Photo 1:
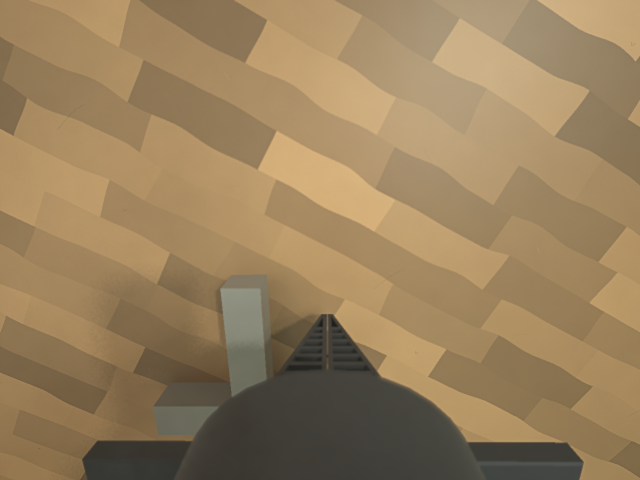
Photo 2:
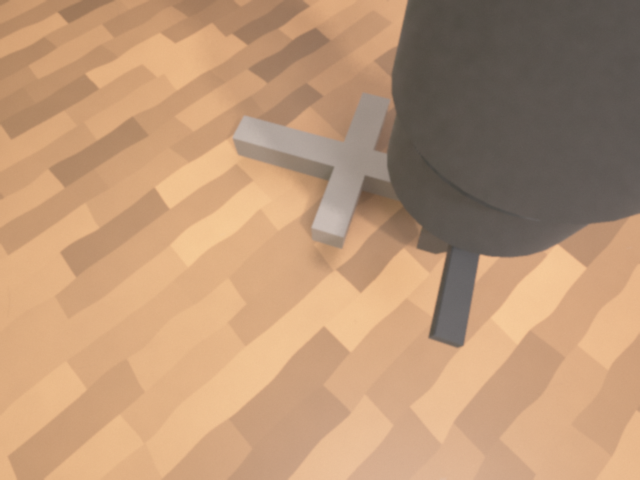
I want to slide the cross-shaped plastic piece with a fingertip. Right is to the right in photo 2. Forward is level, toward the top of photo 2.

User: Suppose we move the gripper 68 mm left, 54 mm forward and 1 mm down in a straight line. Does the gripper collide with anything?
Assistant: Yes.
